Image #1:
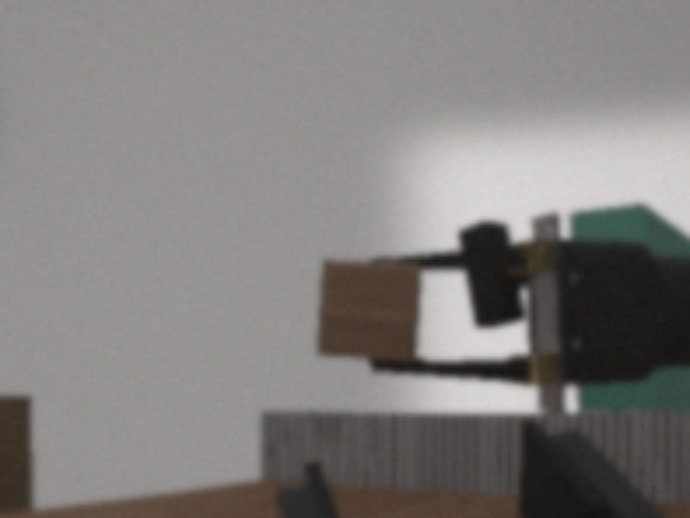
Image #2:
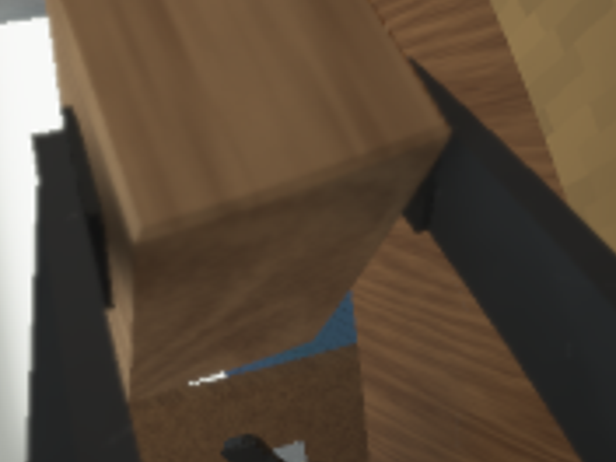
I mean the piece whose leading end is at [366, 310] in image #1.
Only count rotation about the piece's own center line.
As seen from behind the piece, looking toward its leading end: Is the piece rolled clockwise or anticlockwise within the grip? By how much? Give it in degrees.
anticlockwise, 6°
